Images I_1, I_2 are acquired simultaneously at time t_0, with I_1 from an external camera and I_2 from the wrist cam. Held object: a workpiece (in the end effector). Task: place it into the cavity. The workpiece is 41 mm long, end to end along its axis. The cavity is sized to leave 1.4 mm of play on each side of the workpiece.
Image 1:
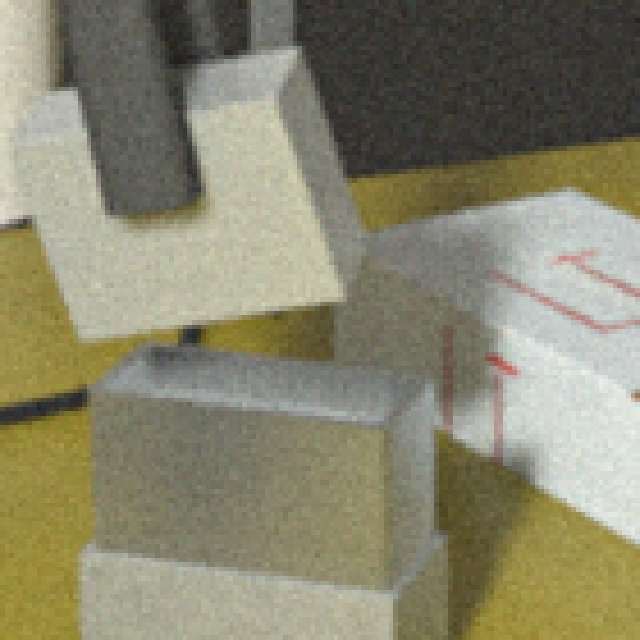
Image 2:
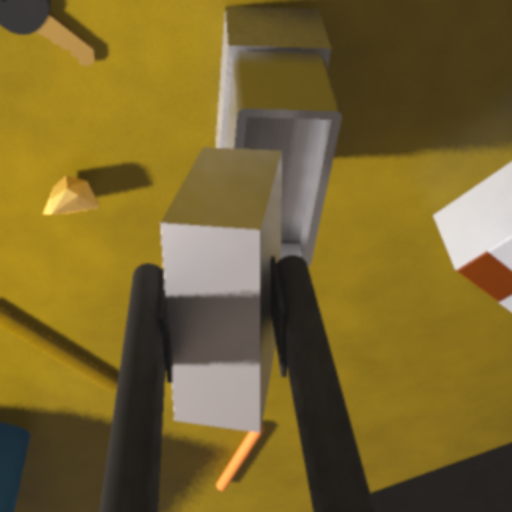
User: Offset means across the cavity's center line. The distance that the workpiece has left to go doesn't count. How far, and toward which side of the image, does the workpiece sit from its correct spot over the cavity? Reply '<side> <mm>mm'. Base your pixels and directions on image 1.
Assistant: left 6.8mm

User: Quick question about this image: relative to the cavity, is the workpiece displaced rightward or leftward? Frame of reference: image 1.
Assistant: It's displaced leftward.

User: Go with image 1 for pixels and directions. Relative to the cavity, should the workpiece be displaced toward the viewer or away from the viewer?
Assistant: Away from the viewer

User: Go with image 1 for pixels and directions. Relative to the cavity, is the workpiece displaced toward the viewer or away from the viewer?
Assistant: Toward the viewer

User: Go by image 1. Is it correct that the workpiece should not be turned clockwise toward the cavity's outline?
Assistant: No

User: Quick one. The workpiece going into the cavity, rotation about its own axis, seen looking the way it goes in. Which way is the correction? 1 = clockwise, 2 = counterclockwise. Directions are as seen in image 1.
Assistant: 1

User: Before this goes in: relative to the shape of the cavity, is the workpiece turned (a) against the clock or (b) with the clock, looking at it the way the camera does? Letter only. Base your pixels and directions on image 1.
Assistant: a

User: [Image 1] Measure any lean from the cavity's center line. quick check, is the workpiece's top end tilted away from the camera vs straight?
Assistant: no

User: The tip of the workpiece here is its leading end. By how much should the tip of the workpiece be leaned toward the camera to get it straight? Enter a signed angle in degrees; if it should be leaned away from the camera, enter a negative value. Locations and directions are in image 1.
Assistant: 7.2°

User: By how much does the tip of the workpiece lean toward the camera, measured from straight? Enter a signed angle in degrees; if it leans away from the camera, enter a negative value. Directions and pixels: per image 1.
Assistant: -7.2°

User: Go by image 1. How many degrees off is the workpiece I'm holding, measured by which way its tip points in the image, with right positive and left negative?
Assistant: 17.1°

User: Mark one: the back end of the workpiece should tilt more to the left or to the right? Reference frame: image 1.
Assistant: right

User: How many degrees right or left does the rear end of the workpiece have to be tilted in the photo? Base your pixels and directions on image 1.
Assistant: 17.1° right.
